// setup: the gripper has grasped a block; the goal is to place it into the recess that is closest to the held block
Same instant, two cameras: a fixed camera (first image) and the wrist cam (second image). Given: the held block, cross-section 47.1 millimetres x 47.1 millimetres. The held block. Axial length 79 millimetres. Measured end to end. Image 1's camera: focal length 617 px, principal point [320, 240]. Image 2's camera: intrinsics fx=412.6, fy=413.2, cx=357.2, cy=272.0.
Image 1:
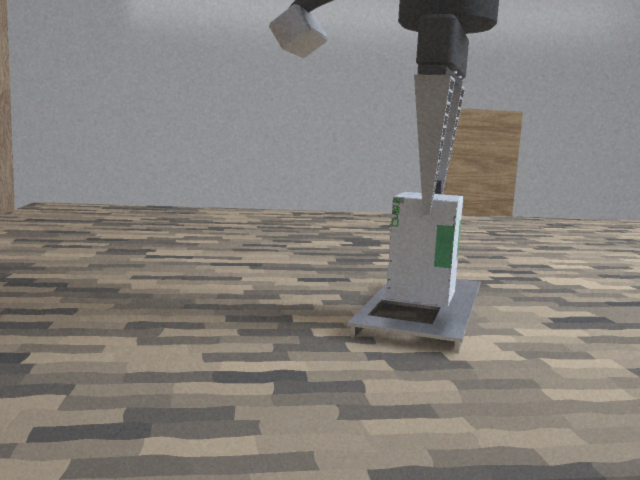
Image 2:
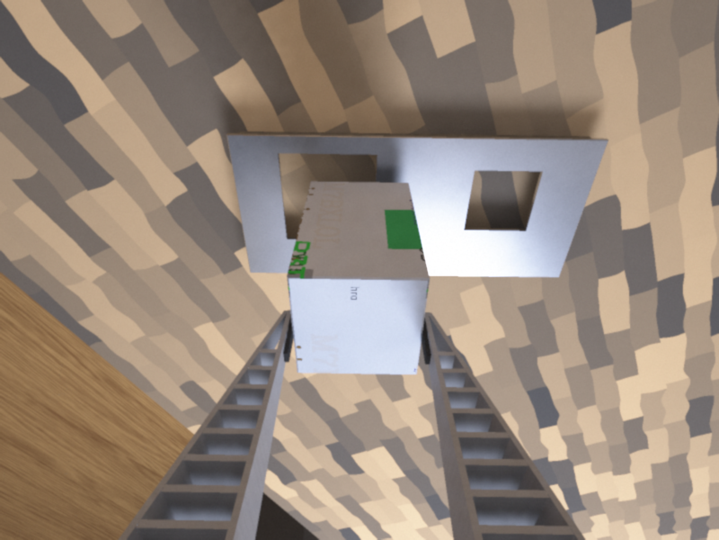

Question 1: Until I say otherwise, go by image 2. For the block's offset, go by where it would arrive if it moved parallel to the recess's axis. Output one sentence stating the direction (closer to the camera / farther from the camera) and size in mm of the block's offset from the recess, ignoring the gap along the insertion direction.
The block is 7.9 mm farther from the camera.

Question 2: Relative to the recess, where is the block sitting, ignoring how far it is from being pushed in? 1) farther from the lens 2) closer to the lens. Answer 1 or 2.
1

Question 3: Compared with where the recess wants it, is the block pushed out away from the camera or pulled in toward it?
Pushed out

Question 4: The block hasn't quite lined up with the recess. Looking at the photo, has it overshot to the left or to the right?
It has overshot to the right.

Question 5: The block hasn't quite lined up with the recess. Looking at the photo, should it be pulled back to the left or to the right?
It should be pulled back to the left.
